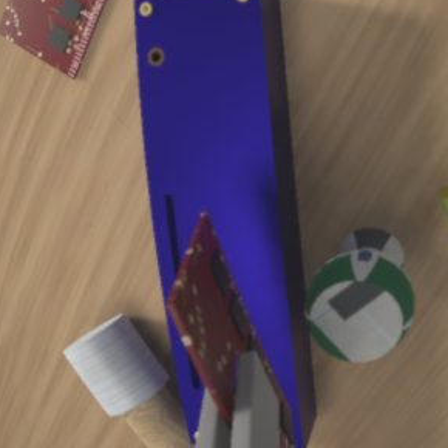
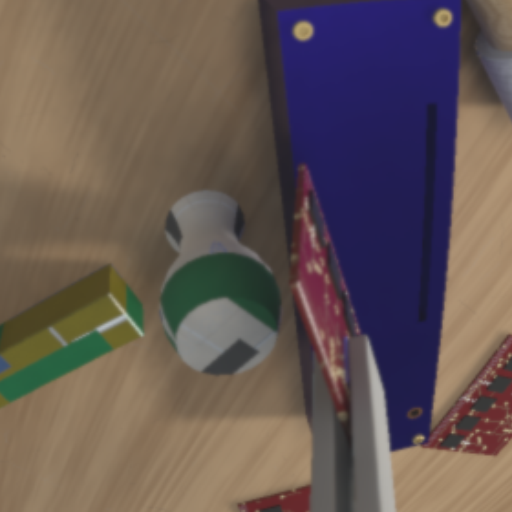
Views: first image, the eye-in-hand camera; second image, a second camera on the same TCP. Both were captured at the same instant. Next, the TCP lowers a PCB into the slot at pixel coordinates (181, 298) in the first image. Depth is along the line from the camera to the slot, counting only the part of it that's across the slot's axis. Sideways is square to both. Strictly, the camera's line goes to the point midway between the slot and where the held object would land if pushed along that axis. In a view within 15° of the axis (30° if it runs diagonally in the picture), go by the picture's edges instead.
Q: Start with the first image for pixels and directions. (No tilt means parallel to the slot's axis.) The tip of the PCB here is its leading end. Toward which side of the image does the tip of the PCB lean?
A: Left
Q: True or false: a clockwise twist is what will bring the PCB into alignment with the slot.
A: True
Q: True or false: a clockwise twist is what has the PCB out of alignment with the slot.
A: False
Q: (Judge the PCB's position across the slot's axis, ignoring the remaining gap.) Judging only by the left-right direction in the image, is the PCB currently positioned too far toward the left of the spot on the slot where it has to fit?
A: No
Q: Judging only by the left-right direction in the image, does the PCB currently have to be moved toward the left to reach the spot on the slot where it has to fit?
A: Yes
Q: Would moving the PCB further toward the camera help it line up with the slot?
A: No
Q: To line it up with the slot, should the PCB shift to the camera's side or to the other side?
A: the other side
